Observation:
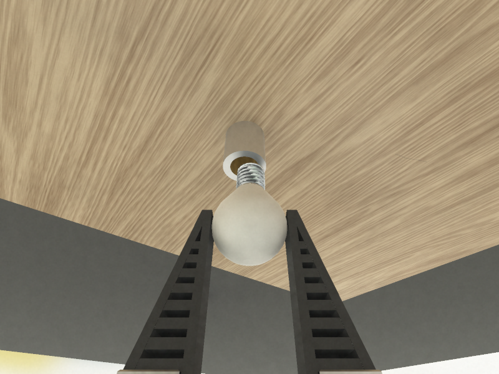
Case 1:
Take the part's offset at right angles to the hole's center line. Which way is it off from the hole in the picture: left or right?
Right
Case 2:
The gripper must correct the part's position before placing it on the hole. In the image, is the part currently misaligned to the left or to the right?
To the right
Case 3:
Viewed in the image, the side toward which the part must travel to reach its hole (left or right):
Left
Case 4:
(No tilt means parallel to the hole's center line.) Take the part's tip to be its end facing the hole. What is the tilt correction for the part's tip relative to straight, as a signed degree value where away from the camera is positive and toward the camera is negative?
+2°
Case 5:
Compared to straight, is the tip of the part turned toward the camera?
Yes
